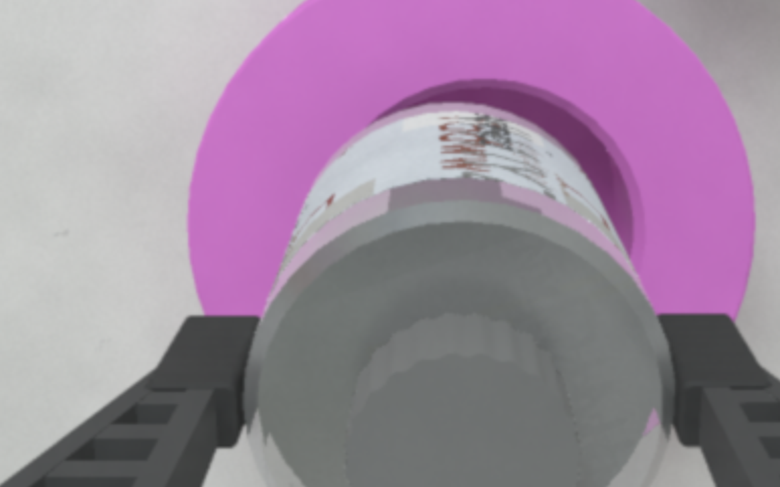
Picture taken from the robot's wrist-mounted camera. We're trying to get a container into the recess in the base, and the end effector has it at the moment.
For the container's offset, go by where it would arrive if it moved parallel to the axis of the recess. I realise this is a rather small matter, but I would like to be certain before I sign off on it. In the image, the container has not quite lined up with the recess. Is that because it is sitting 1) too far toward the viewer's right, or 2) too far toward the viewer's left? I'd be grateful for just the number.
2
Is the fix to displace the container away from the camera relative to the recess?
Yes
